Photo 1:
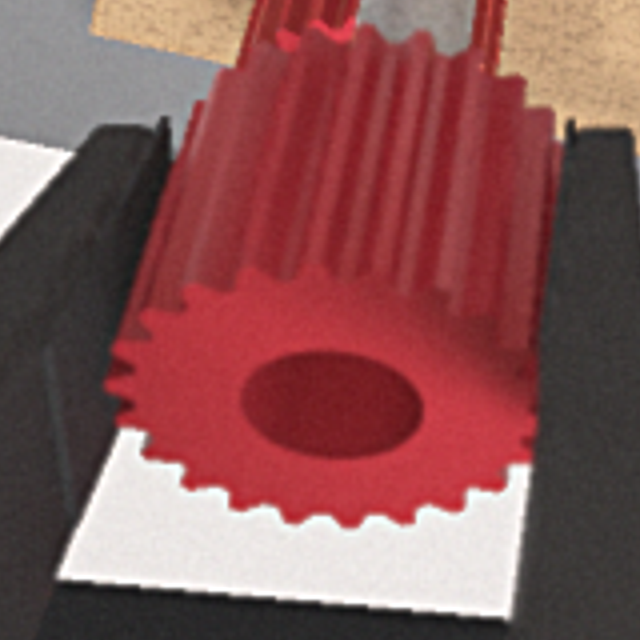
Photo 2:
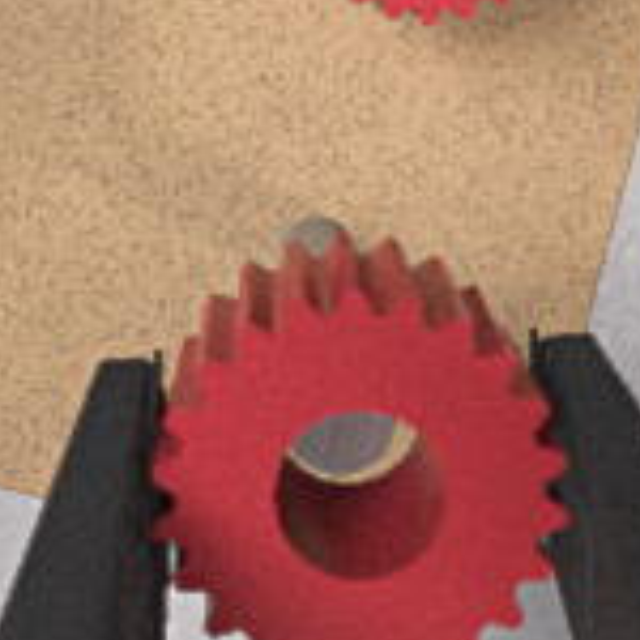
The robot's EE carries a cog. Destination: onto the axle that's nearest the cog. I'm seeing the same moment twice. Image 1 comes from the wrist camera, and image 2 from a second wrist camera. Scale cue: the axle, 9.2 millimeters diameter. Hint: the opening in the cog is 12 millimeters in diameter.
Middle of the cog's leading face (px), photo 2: (347, 408)
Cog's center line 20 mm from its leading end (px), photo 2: (359, 490)
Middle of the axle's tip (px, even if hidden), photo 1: (389, 153)
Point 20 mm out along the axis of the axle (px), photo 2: (349, 502)

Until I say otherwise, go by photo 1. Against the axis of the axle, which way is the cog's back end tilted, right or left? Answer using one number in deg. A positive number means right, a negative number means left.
0
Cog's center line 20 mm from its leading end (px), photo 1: (335, 390)

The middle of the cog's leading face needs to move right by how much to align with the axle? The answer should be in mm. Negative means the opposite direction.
0.5
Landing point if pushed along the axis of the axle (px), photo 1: (381, 161)
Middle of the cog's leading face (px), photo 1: (380, 163)

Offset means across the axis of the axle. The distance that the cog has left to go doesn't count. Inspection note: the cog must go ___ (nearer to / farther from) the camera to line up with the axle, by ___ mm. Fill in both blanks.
Nearer to, 1.0 mm
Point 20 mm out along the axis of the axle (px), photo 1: (345, 380)
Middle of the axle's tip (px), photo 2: (339, 419)
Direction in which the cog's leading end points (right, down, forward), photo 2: [0.01, -0.05, 1.00]
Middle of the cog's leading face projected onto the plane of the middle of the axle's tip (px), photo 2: (347, 408)

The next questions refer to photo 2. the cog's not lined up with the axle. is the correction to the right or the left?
to the left

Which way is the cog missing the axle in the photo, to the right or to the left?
It's missing it to the right.
